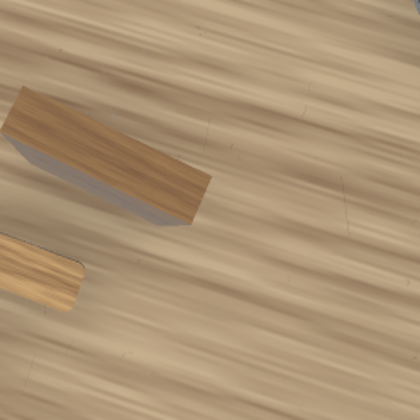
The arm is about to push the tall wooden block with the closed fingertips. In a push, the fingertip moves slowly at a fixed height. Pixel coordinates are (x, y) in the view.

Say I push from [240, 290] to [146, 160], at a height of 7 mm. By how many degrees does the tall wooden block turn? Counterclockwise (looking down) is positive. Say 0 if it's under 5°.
23
